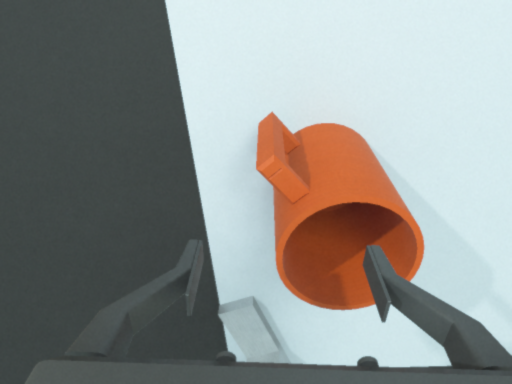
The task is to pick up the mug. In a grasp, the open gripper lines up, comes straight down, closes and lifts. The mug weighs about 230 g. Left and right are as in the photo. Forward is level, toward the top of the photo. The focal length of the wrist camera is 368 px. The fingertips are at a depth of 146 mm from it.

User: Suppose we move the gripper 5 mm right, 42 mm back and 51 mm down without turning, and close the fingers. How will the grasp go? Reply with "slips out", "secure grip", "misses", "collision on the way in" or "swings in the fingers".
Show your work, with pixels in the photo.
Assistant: Open fingertips: (229, 252) and (340, 255)
Their height above the table: 85 mm
Way in: clear.
The fingers overlap it by 16 mm from their tips.
Width at the pads: 6 mm
Once gripped, the pads press on it about 10° from head-on.
Weight: about 230 g
Center of mass: (326, 195), 34 mm horizontally from the middle of where it's gripped
The pads can hold that.
Answer: secure grip
